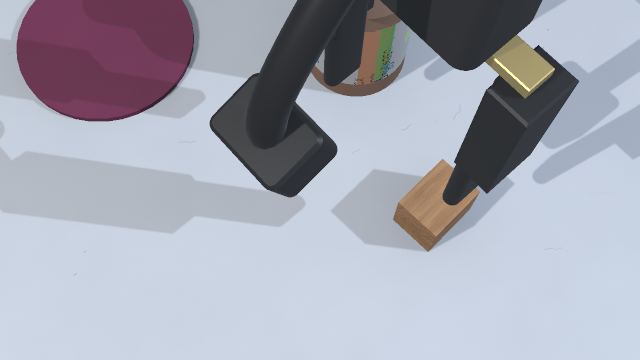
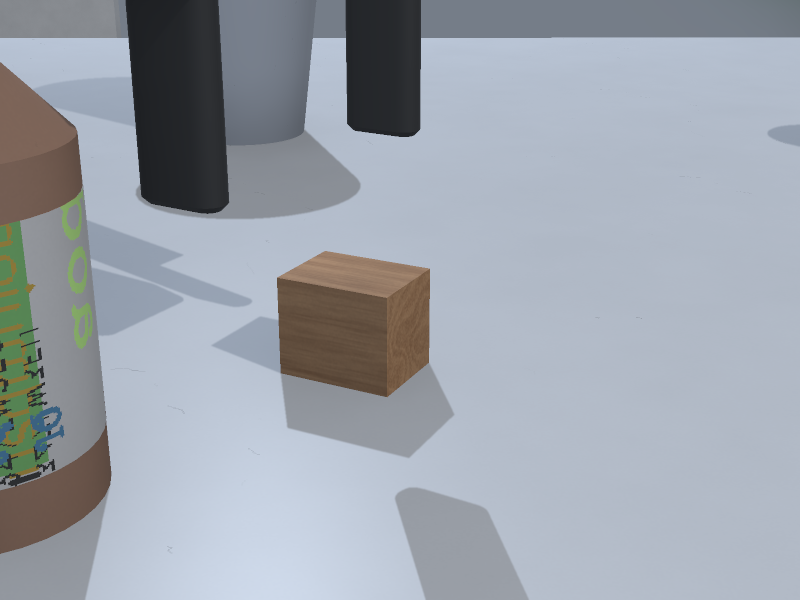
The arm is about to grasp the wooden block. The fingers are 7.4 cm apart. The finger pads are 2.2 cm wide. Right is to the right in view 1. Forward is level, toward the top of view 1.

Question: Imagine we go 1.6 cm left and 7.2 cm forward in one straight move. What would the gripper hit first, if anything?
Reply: The bottle
